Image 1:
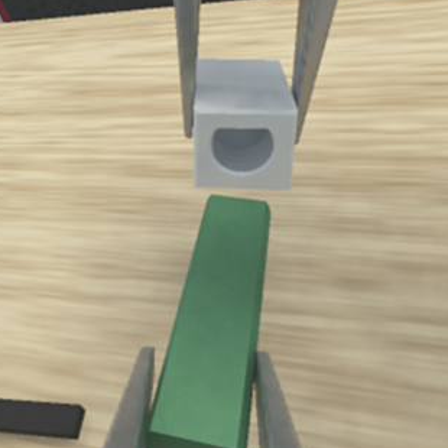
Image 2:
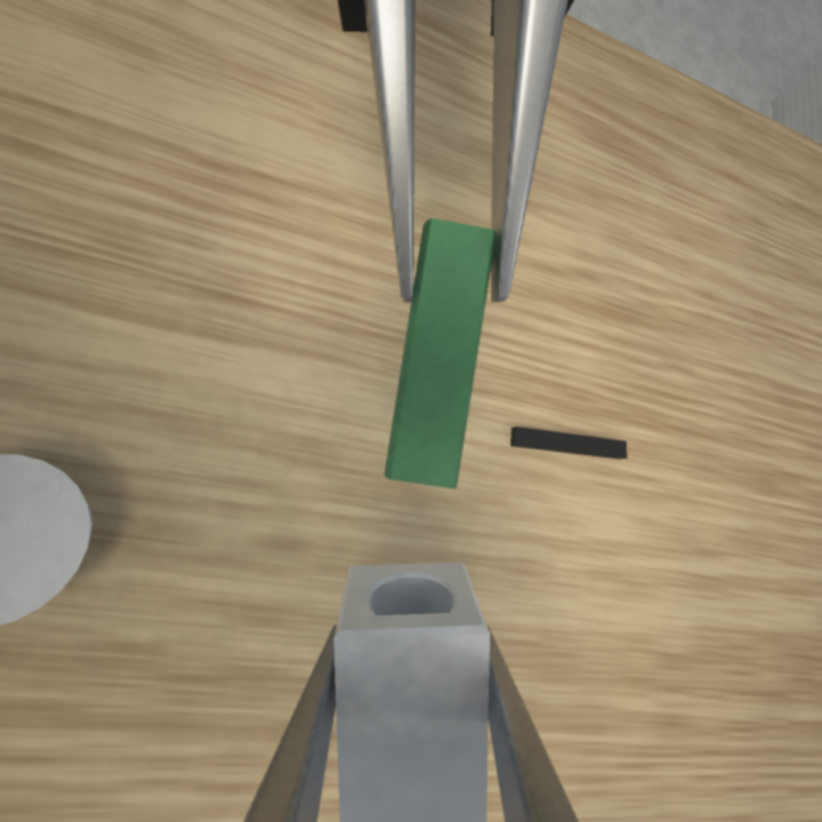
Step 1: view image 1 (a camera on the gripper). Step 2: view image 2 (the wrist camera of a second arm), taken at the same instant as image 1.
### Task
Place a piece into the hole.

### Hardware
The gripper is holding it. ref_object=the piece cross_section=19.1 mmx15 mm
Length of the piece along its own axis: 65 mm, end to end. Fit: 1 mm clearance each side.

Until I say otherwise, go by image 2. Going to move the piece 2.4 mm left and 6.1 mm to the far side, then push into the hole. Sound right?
No. That move goes the wrong way. Swing the piece's tail end 9° left and 7° to the near side, pivoting on its tip. Shift the piece 2.4 mm left and 6.1 mm to the near side. Then slide it straight in.
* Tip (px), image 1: (237, 211)
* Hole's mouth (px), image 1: (242, 146)
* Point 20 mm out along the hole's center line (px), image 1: (246, 179)
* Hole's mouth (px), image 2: (411, 596)
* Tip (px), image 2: (420, 480)
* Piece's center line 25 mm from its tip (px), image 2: (435, 385)
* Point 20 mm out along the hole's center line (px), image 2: (411, 519)
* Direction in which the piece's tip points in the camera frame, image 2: [-0.16, 0.99, 0.00]
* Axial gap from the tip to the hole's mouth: 28.2 mm
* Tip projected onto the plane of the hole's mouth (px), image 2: (420, 582)
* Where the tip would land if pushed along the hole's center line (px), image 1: (233, 161)

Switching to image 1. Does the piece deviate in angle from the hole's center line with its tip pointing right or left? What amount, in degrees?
10° right
